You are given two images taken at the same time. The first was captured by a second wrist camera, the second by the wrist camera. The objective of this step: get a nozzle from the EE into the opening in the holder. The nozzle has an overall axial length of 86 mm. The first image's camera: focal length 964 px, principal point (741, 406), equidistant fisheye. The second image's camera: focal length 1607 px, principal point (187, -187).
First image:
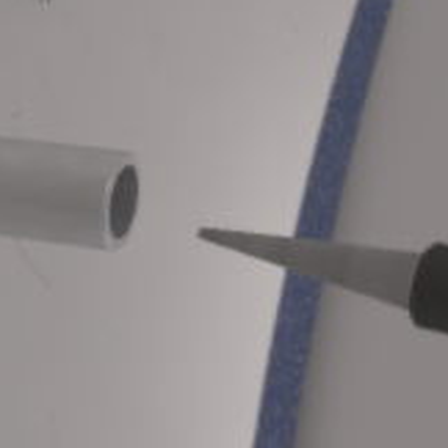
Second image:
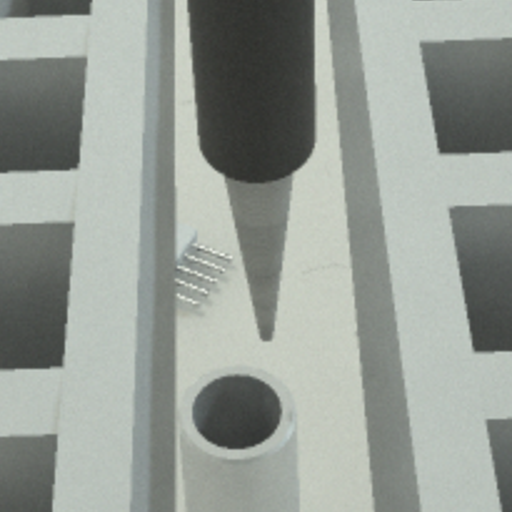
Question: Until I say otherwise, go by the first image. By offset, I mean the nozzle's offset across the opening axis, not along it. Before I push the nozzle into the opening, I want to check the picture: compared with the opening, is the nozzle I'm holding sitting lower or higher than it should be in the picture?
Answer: lower
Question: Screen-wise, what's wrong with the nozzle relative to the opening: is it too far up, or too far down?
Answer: It's too far down on the screen.
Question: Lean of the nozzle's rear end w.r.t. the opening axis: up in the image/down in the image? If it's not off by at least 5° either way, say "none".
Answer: none
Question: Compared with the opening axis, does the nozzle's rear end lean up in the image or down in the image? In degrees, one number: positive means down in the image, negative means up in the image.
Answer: 4
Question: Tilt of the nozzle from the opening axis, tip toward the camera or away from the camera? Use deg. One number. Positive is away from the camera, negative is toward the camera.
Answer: 6
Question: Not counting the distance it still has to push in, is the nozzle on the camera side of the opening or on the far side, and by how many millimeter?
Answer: On the far side, 2.5 mm.
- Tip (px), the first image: (199, 232)
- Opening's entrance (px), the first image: (124, 201)
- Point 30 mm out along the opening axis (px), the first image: (350, 234)
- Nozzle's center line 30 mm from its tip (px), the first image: (423, 283)
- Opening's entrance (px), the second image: (236, 411)
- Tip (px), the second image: (266, 335)
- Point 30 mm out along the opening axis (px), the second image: (223, 197)
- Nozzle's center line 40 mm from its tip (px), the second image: (253, 61)
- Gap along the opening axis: 10.2 mm
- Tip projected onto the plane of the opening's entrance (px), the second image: (269, 403)
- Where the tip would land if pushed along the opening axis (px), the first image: (127, 222)
